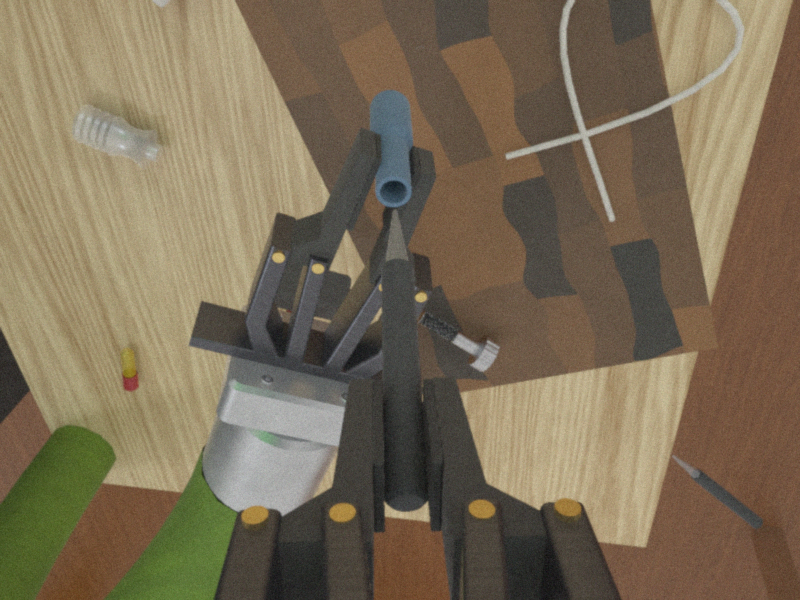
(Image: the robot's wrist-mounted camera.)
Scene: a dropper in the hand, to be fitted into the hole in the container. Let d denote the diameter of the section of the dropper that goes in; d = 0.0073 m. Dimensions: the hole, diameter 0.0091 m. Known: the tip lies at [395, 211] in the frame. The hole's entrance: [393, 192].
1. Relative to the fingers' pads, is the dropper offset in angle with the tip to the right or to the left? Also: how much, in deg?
0°
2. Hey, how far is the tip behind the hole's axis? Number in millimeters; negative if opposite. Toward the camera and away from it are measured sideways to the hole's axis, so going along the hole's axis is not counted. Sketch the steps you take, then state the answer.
Tip at [395, 211], hole at [393, 192]
Gap along the axis ≈ 11.4 mm
Pushed straight in, it lands at [394, 192]
Its miss has a component of 0.1 px away from the viewer
Scale that way ≈ 2.56 px/mm
Offset = 0.1 / 2.56 = 0.0 mm
Answer: 0.0
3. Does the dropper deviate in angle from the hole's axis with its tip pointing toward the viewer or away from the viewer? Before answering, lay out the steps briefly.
Tip at [395, 211]
50 mm back along its center line: [399, 326]
If it were straight, that would be at [399, 317]
The difference has a component of 10.1 px away from the viewer
At about 2.72 px/mm, that's 10.1 / 2.72 = 3.7 mm
Its rear end leans asin(3.7 / 50) = 4° that way, so its tip points toward the viewer
Answer: Toward
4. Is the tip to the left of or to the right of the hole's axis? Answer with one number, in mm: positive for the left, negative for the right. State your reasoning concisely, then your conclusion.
Tip at [395, 211], hole at [393, 192]
Gap along the axis ≈ 11.4 mm
Pushed straight in, it lands at [394, 192]
Its miss has a component of 0.5 px to the right
Scale that way ≈ 3.0 px/mm
Offset = 0.5 / 3.0 = 0.2 mm
Answer: -0.2
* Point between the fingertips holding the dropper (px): [402, 410]
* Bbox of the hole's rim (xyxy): [380, 180, 407, 203]
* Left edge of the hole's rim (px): [380, 192]
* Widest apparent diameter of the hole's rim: 27 px
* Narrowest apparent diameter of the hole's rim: 23 px
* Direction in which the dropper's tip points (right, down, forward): [-0.03, -0.71, 0.70]
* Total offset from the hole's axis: 0.2 mm
